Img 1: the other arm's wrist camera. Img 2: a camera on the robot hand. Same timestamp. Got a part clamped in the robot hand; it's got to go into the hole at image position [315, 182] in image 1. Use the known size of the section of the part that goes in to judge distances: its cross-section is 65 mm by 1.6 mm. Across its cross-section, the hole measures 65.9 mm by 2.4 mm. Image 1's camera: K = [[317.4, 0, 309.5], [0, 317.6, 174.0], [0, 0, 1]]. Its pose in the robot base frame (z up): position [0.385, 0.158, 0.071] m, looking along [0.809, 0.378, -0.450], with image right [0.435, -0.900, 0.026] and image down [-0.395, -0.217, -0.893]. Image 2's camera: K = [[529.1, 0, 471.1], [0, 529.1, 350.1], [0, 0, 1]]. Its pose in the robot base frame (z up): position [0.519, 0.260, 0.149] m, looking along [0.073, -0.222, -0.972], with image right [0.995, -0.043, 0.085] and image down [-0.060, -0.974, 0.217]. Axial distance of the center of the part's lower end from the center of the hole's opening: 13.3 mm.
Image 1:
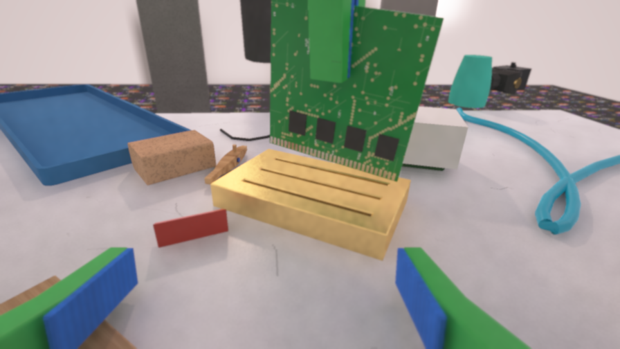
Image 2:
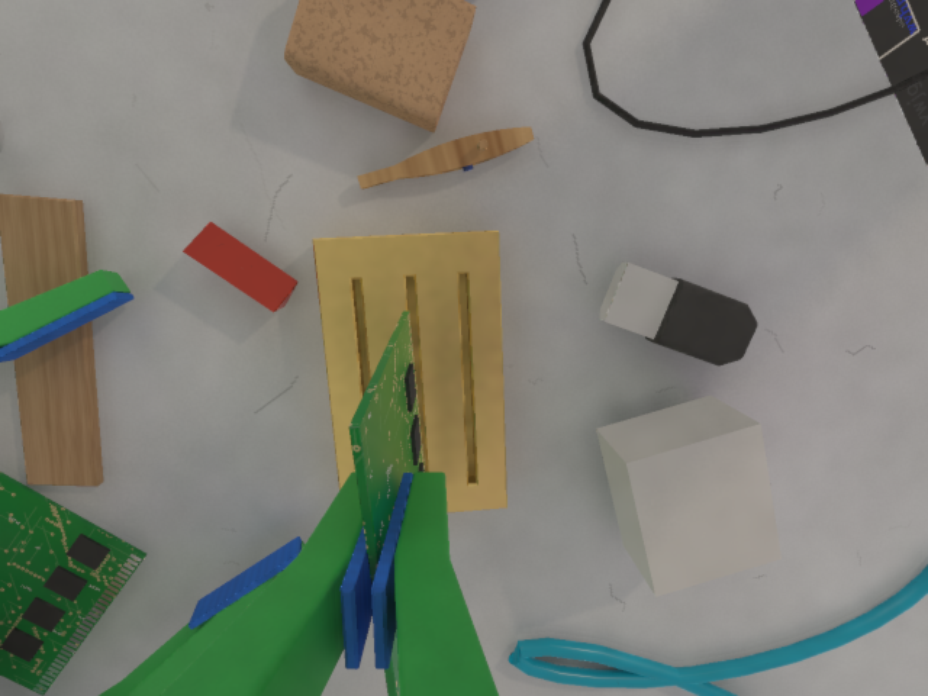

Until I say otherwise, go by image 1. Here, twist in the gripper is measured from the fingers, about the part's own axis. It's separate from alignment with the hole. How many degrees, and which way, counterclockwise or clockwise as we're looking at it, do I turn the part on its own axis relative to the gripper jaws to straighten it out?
3 degrees clockwise
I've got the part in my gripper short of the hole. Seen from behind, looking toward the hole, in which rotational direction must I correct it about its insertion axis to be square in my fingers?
Clockwise
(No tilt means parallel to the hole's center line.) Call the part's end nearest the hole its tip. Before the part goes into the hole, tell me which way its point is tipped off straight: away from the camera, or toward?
Away
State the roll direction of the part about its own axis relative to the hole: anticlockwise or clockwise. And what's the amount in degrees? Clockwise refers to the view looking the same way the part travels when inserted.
1° anticlockwise
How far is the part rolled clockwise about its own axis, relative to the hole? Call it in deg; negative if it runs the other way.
-1
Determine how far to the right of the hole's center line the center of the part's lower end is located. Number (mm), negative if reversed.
6
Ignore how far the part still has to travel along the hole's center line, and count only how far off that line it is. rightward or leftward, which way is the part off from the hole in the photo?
rightward
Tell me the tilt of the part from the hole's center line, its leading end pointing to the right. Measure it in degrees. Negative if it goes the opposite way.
-4
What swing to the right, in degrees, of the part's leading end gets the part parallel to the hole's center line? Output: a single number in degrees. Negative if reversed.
4
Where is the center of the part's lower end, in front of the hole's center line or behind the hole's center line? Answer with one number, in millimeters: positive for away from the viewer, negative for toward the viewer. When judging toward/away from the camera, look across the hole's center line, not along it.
-3
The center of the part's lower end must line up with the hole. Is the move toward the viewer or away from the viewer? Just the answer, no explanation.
Away
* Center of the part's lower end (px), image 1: (329, 160)
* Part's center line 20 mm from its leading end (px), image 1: (334, 121)
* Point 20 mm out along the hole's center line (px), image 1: (317, 144)
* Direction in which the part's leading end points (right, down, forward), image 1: [-0.08, 0.83, 0.55]
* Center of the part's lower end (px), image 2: (417, 424)
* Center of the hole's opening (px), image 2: (417, 387)
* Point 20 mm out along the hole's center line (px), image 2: (416, 409)
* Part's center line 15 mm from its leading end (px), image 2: (412, 451)
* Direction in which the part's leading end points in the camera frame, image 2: [-0.01, -0.32, 0.95]
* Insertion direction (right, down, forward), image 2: [-0.08, -0.22, 0.97]
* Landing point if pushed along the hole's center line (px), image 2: (418, 408)
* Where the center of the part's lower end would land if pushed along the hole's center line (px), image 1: (328, 185)
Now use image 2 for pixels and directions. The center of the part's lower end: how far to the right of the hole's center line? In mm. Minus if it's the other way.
1
